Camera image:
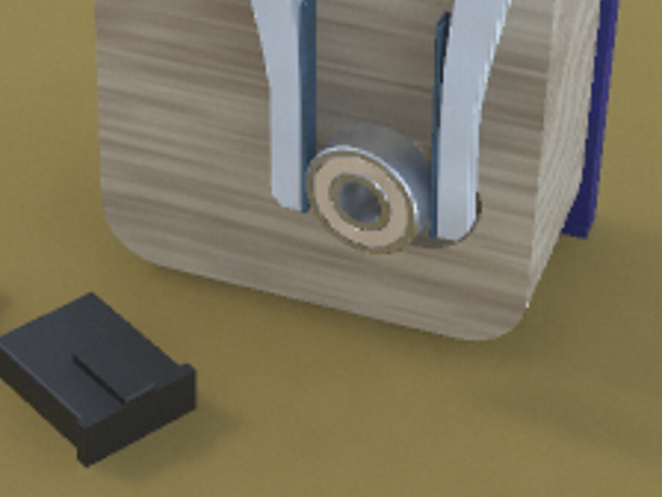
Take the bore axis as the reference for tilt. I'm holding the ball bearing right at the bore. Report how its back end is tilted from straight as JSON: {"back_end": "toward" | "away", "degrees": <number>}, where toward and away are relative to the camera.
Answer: {"back_end": "away", "degrees": 3}
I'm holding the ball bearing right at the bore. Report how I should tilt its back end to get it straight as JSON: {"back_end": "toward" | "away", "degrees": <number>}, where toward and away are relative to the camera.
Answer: {"back_end": "toward", "degrees": 3}
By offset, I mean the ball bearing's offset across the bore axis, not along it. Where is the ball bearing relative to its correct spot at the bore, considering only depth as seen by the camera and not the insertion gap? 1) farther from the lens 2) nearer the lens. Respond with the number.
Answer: 2
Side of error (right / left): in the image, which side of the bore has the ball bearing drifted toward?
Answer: Left
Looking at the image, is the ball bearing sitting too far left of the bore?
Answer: Yes
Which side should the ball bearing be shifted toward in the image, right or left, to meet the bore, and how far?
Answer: Right, 5.4 mm
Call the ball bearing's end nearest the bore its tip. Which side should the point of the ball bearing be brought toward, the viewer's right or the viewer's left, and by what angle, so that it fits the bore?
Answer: The viewer's left, 9°
